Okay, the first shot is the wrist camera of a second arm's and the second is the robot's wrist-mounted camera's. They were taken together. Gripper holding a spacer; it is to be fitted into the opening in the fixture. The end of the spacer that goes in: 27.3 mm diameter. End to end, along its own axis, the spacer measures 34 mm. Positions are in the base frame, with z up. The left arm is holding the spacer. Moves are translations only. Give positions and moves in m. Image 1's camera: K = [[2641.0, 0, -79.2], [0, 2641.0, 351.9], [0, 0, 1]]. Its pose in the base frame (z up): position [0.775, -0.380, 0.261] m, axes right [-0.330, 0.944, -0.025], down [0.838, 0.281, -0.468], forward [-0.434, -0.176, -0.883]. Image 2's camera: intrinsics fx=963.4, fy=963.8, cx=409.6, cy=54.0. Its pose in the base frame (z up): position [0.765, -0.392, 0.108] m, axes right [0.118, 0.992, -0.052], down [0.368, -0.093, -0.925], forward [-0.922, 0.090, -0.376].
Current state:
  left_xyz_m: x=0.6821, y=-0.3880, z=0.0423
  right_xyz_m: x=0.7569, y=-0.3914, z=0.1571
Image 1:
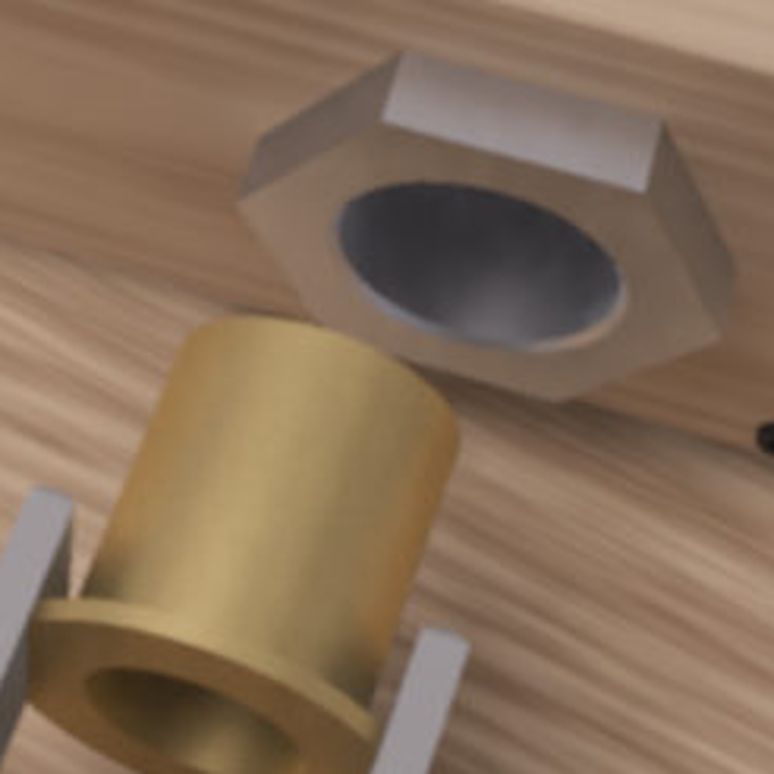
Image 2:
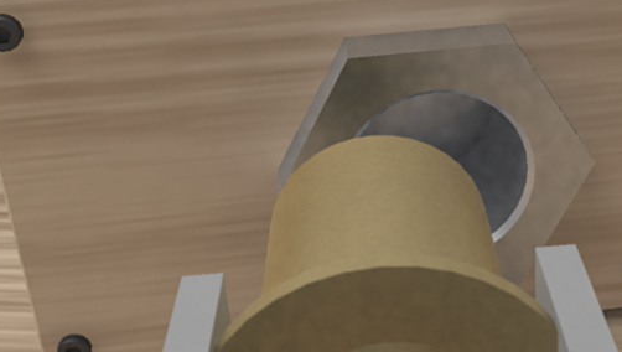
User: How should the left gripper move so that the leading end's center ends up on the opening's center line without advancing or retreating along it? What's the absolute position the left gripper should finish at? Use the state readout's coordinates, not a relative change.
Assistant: x=0.6821, y=-0.3775, z=0.0367
